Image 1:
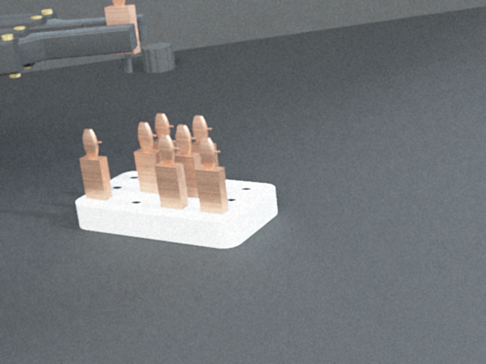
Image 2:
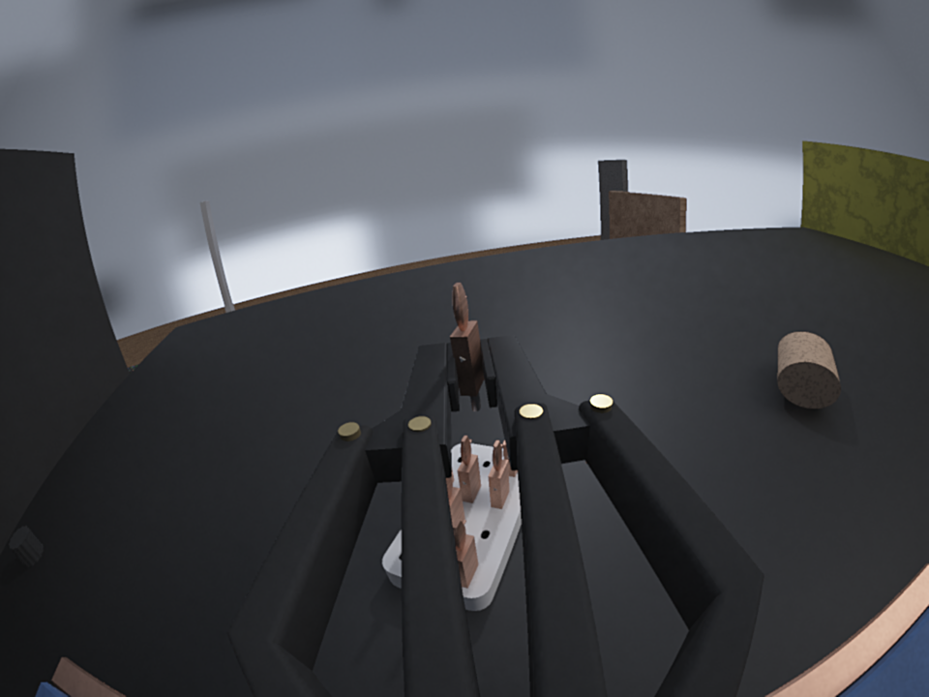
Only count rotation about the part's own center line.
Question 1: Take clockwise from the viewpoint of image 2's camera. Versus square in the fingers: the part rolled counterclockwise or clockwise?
Clockwise
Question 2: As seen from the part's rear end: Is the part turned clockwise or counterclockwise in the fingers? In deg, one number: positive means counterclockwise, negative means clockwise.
-18
